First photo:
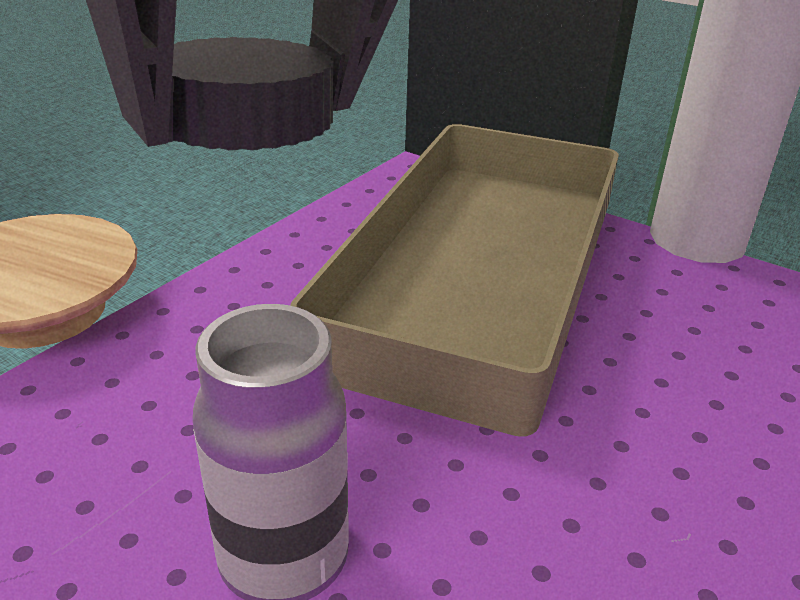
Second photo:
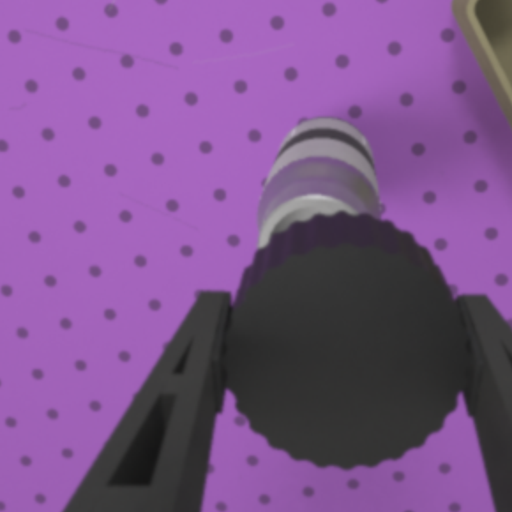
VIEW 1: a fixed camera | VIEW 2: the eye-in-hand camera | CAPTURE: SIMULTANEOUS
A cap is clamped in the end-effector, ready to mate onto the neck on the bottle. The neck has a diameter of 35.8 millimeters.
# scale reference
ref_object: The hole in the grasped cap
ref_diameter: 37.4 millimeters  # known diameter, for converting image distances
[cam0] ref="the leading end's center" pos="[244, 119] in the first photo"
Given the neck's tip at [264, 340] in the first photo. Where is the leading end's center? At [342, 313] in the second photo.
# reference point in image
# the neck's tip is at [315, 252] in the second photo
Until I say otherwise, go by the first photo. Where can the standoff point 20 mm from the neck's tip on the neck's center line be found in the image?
[258, 277]
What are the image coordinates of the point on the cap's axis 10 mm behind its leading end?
[242, 78]
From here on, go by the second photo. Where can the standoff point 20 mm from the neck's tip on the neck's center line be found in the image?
[311, 287]
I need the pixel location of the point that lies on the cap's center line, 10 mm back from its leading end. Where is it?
[344, 344]
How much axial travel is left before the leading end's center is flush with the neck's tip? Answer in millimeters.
55.2 mm
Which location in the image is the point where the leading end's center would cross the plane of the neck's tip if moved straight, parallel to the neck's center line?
[343, 205]
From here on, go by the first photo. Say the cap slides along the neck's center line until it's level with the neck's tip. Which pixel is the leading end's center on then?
[261, 304]
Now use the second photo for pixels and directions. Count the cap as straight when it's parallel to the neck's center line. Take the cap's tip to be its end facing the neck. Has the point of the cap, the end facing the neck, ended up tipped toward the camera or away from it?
Away from it
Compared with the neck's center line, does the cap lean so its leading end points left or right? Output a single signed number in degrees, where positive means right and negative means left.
-3
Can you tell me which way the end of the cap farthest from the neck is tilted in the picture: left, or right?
Right
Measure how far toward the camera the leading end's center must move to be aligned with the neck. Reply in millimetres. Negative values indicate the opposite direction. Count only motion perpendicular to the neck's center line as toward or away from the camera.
-15.5
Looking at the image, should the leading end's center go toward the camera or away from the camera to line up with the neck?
Away
